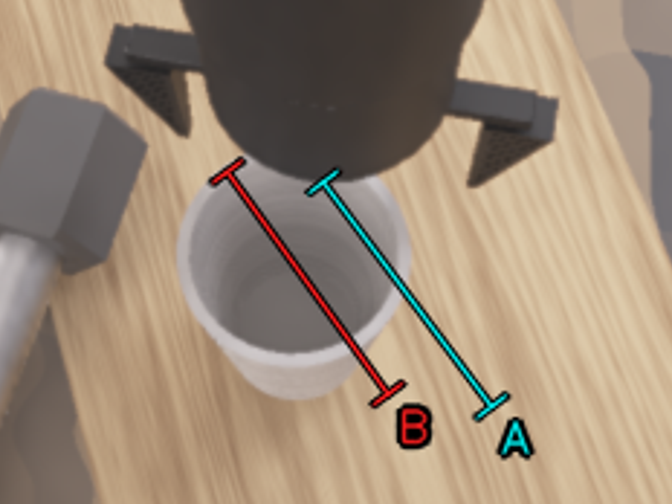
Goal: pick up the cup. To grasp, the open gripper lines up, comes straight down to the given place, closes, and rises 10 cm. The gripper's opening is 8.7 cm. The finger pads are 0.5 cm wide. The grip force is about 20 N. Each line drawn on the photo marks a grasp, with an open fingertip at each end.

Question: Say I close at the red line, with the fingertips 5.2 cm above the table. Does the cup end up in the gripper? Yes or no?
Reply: Yes
